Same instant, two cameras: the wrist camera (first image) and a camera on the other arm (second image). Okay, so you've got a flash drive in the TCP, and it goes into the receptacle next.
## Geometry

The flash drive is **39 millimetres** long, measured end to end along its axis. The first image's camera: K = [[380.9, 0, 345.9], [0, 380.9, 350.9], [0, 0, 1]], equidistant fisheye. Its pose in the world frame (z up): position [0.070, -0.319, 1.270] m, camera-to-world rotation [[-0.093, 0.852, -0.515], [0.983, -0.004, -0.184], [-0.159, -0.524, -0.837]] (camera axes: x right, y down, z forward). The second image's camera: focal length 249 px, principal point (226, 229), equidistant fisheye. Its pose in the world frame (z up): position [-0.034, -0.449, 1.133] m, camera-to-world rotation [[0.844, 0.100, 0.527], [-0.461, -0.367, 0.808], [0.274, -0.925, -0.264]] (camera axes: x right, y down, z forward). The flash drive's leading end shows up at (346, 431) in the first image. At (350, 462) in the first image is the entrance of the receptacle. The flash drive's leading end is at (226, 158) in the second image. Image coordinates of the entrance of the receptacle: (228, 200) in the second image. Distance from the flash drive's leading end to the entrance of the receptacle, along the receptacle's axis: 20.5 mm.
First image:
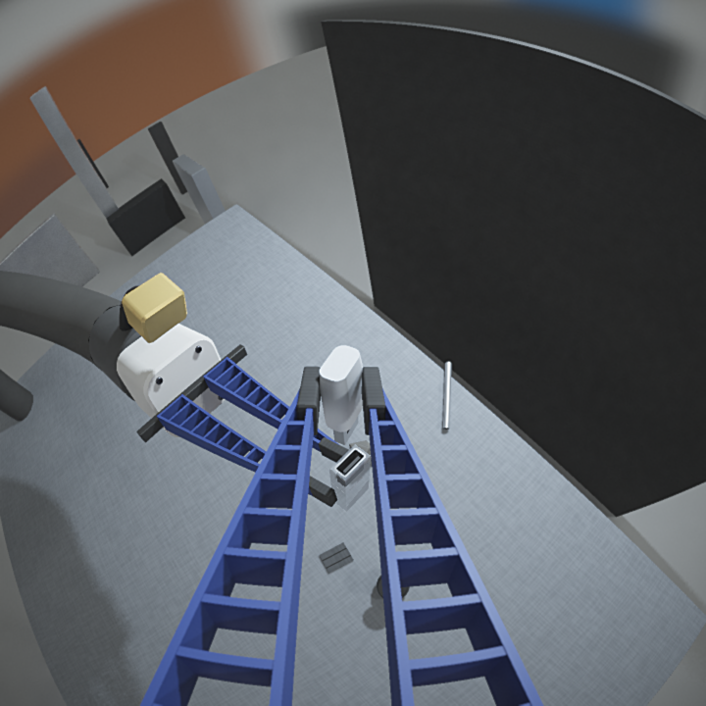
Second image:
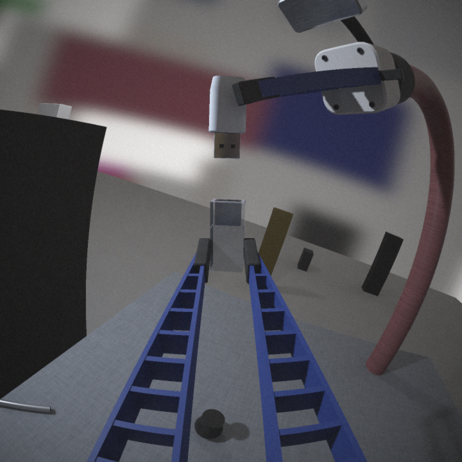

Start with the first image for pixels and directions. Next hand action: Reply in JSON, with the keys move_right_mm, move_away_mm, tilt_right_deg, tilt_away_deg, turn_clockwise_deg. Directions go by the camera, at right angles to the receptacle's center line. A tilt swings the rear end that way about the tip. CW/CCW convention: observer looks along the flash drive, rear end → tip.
{"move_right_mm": 1.1, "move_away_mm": -2.5, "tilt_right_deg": 2, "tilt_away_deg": -1, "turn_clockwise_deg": 15}
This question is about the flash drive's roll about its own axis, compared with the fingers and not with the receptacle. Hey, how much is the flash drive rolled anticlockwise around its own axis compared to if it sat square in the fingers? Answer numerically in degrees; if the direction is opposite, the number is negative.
-27
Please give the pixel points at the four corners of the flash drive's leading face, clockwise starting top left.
(348, 418), (358, 422), (344, 445), (334, 441)
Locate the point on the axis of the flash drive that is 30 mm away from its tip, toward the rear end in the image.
(341, 380)
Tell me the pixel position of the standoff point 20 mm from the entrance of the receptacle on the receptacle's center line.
(349, 437)
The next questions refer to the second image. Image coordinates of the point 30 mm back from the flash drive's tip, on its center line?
(228, 95)
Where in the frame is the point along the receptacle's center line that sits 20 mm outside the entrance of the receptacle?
(229, 159)
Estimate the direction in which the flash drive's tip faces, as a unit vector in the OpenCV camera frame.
[-0.03, 0.95, 0.32]
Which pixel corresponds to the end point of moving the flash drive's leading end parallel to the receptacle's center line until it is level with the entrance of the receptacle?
(225, 201)
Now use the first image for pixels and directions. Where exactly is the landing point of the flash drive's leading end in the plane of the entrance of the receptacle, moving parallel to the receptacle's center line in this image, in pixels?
(347, 457)
